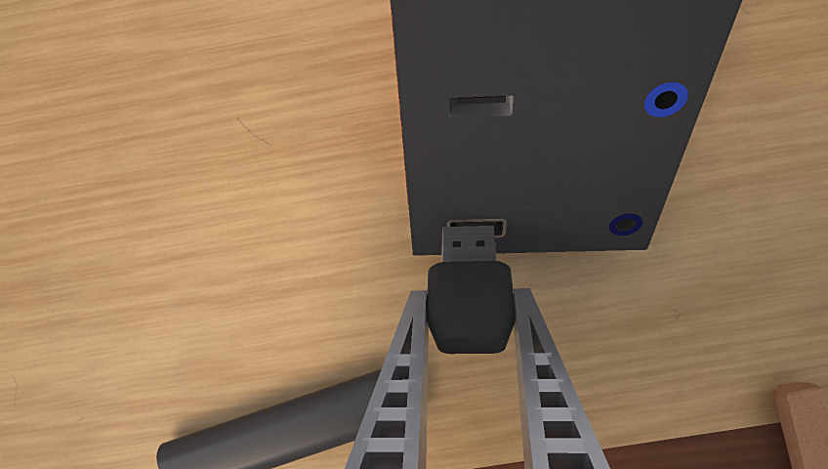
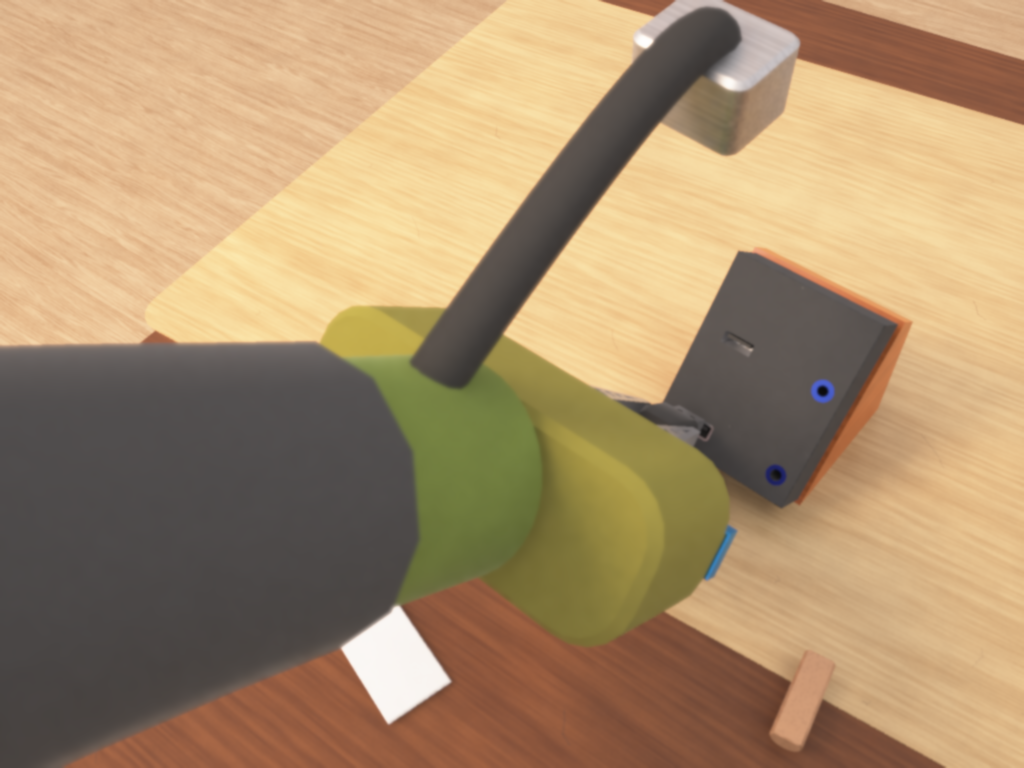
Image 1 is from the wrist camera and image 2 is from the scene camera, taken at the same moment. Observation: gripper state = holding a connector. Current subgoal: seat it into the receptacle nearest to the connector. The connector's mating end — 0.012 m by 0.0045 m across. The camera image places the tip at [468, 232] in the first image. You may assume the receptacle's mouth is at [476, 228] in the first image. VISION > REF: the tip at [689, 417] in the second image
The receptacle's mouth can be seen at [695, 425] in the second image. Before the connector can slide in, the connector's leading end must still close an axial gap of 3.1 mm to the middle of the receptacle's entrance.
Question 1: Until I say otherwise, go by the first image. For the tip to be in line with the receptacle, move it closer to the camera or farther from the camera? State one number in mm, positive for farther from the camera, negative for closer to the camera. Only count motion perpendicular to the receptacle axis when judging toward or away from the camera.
2.5
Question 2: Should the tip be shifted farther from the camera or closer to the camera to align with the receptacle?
Farther
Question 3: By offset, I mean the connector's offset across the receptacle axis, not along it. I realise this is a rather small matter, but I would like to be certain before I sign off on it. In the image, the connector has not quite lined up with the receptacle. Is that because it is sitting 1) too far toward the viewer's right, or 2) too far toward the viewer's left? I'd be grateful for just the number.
2
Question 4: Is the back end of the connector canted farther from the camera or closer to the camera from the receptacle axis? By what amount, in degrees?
0.8° closer
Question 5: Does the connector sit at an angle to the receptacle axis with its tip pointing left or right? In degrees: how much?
1.5° right
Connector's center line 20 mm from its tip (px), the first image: [470, 301]
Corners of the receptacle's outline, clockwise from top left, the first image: [449, 222], [503, 220], [502, 235], [450, 236]
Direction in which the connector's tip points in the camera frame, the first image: [0.04, -0.74, 0.67]
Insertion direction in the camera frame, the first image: [0.01, -0.75, 0.67]
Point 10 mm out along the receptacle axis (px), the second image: [684, 428]
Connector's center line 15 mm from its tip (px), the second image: [673, 421]
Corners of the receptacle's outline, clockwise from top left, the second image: [684, 411], [712, 428], [705, 439], [678, 422]
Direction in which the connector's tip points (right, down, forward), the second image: [0.56, -0.05, 0.83]
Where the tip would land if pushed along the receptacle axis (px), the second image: [693, 417]
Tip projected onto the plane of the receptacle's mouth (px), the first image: [467, 222]
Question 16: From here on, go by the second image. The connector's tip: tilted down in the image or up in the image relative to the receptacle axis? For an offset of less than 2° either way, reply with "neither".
neither
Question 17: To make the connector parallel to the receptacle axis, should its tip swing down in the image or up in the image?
Up
